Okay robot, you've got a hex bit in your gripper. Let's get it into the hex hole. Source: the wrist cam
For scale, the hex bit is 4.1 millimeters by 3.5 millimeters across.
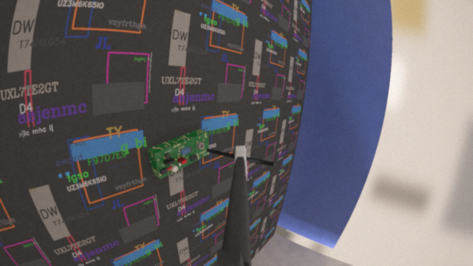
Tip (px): (207, 150)
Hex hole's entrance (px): (201, 146)
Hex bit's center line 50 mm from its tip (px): (246, 158)
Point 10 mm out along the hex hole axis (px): (207, 148)
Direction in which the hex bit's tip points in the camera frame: [-0.82, -0.11, 0.56]
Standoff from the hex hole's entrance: 12 mm
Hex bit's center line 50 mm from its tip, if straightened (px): (244, 165)
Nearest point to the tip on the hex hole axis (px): (208, 149)
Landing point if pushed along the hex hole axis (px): (200, 147)
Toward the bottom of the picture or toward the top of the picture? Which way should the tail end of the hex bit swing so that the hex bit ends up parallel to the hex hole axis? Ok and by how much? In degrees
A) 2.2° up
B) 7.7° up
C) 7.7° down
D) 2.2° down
C
